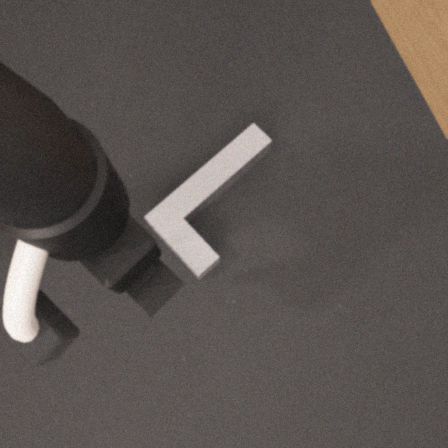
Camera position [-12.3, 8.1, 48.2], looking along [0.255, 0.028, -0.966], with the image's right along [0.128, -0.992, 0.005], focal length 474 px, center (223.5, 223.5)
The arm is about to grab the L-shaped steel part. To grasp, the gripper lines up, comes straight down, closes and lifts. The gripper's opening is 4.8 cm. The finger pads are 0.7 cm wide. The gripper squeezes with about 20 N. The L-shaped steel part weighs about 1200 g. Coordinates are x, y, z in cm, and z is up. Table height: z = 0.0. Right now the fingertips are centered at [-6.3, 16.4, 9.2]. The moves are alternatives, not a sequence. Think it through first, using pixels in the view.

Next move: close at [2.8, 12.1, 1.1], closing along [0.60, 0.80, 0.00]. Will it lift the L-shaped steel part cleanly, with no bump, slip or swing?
Open fingertips: [185, 180] and [218, 211]
Their height above the table: 1.1 cm
Way in: clear.
The fingers overlap it by 1.8 cm from their tips.
Width at the pads: 2.7 cm
Once gripped, the pads press on it head-on.
Weight: about 1200 g
Center of mass: [205, 199], 0.9 cm horizontally from the middle of where it's gripped
The pads can hold that.
Answer: Yes

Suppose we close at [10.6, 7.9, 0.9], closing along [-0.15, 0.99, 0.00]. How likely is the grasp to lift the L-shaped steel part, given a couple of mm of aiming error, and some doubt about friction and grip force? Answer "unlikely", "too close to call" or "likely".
Open fingertips: [228, 134] and [272, 133]
Their height above the table: 0.9 cm
Way in: clear.
The fingers overlap it by 2.0 cm from their tips.
They meet a corner or a slope.
That's too steep for friction to hold.
Answer: unlikely

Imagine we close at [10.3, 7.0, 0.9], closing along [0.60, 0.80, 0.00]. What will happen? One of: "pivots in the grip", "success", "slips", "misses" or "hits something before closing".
Open fingertips: [242, 123] and [274, 151]
Their height above the table: 0.9 cm
Way in: clear.
The fingers overlap it by 1.9 cm from their tips.
Width at the pads: 2.6 cm
Once gripped, the pads press on it head-on.
Weight: about 1200 g
Center of mass: [205, 199], 9.1 cm horizontally from the middle of where it's gripped
That's more twist than the pads can resist.
Answer: pivots in the grip

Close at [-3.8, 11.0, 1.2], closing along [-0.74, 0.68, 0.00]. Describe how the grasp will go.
Open fingertips: [185, 274] and [221, 244]
Their height above the table: 1.2 cm
Way in: clear.
The fingers overlap it by 1.6 cm from their tips.
Width at the pads: 2.7 cm
Once gripped, the pads press on it head-on.
Weight: about 1200 g
Center of mass: [205, 199], 6.5 cm horizontally from the middle of where it's gripped
That's more twist than the pads can resist.
Answer: It swings in the fingers, since they grip too far from its center of mass.
